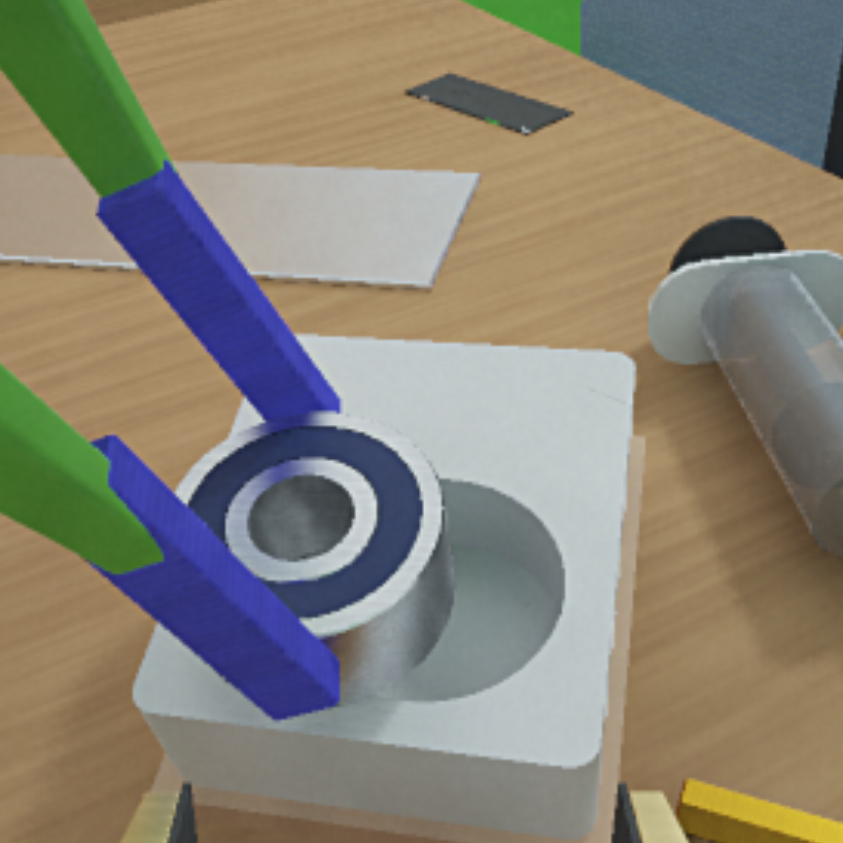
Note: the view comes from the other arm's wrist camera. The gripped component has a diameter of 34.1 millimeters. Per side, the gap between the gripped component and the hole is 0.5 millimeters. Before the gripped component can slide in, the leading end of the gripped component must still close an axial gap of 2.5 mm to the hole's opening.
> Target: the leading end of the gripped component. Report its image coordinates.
[323, 590]
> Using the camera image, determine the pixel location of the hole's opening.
[430, 582]
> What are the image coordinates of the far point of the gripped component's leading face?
[304, 492]
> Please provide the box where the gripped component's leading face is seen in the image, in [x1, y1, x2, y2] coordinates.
[193, 488, 454, 709]
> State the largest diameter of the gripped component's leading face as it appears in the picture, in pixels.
265 px
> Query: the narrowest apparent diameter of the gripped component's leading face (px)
215 px
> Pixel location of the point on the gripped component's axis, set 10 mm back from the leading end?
[309, 545]
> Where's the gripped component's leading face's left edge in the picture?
[193, 621]
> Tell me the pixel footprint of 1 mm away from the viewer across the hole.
6.3
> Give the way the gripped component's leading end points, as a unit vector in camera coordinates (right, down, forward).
[0.11, 0.63, 0.77]
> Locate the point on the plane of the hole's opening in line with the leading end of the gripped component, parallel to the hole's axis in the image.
[326, 601]
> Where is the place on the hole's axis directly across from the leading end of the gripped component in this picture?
[428, 571]
